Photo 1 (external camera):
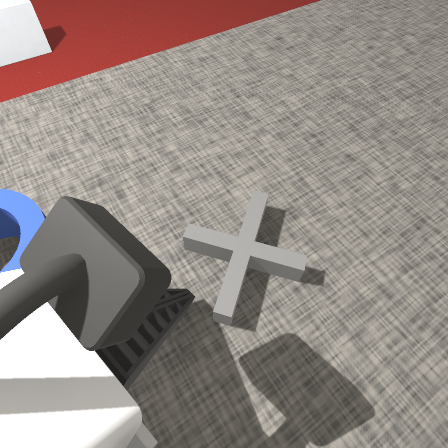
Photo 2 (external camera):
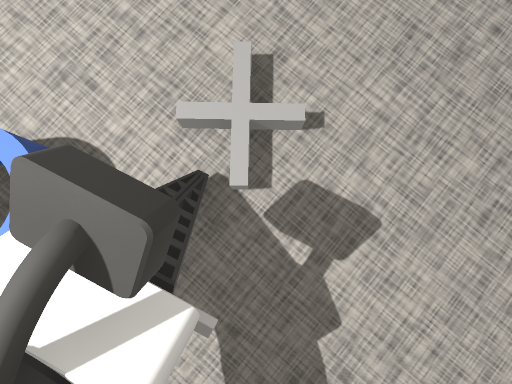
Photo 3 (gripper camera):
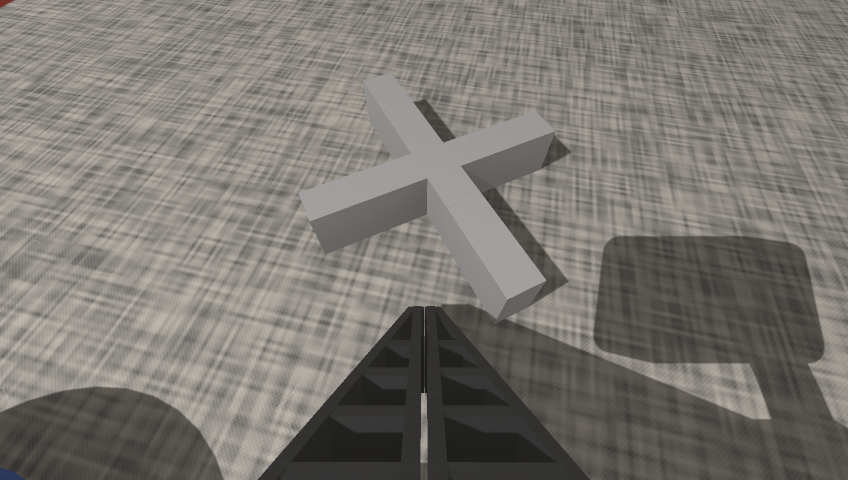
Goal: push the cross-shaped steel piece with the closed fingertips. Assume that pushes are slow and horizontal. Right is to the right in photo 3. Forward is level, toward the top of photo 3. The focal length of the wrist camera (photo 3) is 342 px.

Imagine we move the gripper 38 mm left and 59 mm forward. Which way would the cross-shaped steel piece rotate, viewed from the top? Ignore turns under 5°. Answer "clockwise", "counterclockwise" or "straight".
clockwise

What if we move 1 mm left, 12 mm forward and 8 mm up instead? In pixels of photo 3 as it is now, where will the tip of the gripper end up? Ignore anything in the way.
(420, 285)

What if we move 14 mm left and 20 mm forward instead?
(384, 274)

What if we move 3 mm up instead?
(424, 326)
